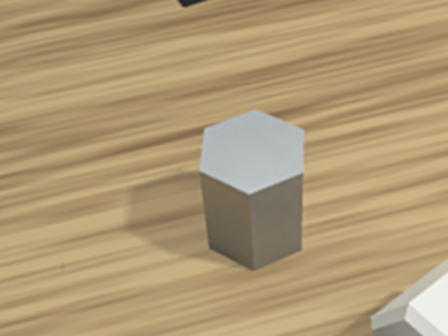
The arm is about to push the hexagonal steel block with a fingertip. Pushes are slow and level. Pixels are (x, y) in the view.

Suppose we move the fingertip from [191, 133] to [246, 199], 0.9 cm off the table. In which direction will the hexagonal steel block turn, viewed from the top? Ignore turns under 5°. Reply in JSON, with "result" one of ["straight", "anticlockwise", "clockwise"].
{"result": "straight"}
